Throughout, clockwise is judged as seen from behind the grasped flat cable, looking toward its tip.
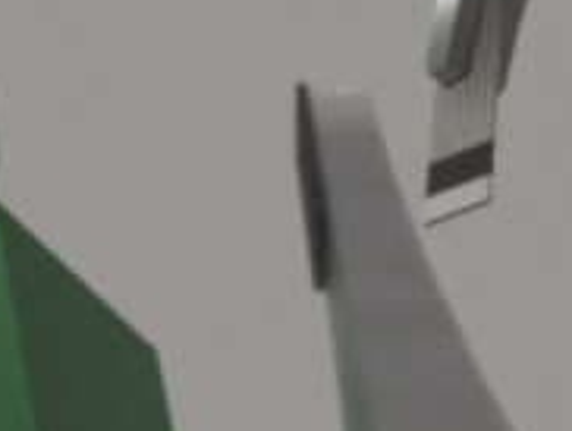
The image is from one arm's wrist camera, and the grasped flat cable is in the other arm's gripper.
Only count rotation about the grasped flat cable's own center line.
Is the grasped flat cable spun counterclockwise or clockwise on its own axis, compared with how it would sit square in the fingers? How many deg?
16° counterclockwise
